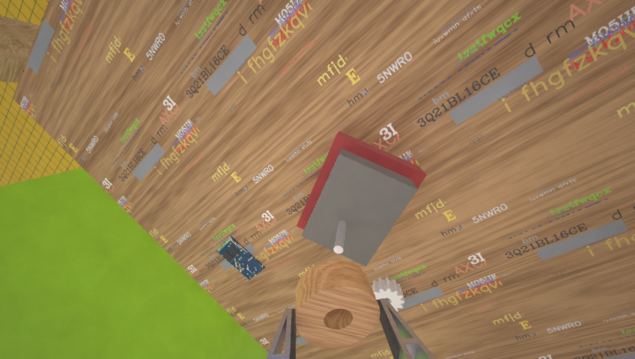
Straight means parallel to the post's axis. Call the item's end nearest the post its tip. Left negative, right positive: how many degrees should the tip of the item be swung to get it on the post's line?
16°
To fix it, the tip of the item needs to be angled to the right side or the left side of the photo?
It needs to be angled to the right side.
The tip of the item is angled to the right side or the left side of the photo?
It is angled to the left side.
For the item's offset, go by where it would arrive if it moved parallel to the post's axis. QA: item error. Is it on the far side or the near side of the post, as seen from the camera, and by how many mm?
Far side, 4 mm
